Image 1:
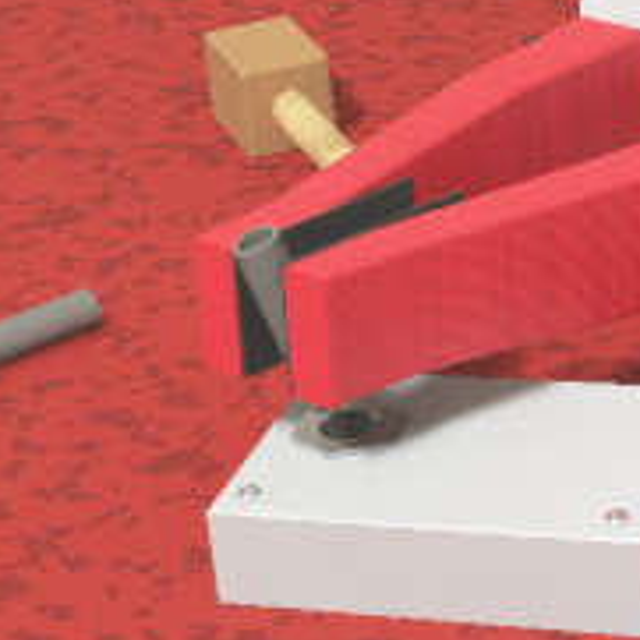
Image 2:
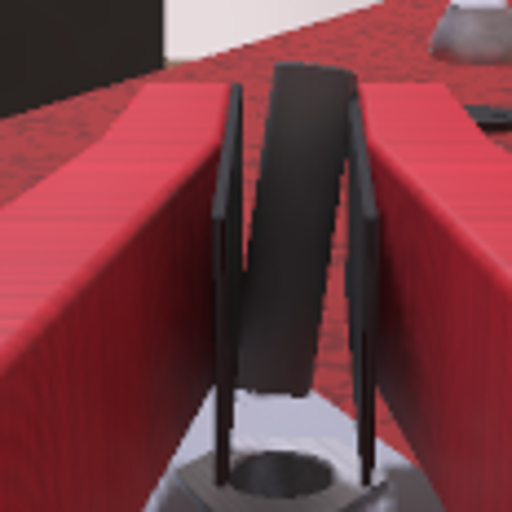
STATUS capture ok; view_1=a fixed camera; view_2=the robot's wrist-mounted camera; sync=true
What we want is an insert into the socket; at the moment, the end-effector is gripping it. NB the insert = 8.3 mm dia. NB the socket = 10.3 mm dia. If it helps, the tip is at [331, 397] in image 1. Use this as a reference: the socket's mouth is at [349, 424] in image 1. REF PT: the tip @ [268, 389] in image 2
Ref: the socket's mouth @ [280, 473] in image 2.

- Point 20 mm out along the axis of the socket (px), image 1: [335, 315]
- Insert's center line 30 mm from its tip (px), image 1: [259, 249]
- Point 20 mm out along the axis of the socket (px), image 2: [280, 275]
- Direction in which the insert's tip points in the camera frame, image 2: [-0.14, 0.99, -0.04]
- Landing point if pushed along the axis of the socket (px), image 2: [269, 456]
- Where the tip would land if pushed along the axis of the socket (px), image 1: [336, 435]
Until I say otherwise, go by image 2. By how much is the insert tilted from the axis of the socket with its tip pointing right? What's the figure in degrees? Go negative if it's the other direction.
-8
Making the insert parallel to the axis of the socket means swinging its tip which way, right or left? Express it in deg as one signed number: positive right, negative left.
8
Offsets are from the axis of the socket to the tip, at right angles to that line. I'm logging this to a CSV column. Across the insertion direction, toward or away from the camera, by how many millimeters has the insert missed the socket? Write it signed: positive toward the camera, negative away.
-4
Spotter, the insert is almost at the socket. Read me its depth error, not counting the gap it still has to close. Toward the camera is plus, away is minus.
-4 mm
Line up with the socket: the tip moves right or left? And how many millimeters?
Right, 1 mm
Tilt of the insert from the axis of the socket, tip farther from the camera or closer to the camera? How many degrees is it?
Closer, 14°
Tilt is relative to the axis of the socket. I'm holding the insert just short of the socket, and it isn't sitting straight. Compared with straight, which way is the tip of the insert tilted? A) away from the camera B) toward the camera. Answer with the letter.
B
